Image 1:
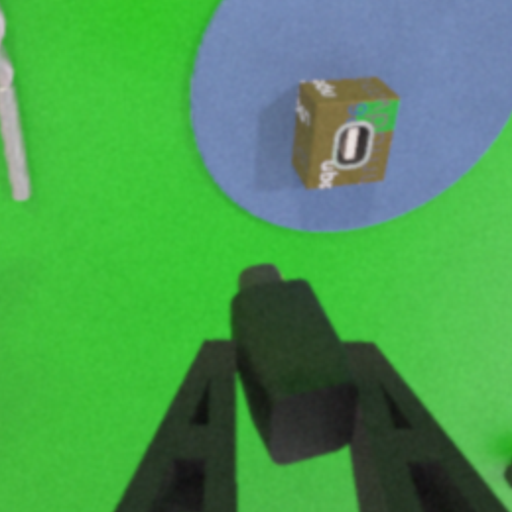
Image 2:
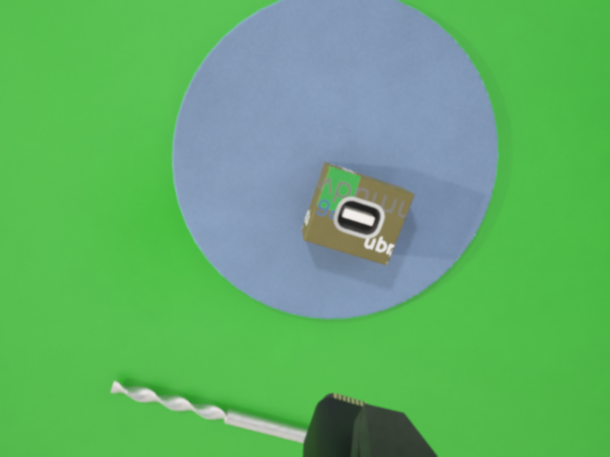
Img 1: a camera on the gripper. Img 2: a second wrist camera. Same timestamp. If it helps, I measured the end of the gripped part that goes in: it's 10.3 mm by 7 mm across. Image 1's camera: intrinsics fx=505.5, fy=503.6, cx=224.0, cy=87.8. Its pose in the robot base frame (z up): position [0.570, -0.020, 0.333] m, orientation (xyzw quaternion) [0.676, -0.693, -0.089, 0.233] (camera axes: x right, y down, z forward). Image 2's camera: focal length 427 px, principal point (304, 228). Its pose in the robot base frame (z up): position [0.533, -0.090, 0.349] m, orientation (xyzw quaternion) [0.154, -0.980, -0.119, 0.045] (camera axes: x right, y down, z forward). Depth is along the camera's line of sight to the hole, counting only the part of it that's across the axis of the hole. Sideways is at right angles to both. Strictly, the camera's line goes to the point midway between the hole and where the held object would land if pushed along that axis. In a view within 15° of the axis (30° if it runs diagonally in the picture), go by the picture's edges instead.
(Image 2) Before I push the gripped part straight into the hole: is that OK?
No. Swing the gripped part's tail end 3.8 deg to the right and 4.9 deg away from the viewer, pivoting on its tip. Shift the gripped part 19 mm to the right and 27 mm toward the viewer. Then slide it straight in.
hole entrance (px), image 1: (352, 145)
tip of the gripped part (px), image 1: (257, 288)
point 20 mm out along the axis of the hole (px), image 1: (395, 198)
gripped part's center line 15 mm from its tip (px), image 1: (289, 363)
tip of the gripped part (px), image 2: (344, 411)
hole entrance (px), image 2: (359, 217)
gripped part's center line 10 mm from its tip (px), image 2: (347, 446)
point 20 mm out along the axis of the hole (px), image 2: (375, 238)
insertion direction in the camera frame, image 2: [-0.05, -0.25, 0.97]
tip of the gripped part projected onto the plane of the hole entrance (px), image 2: (326, 328)
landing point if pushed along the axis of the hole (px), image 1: (217, 167)
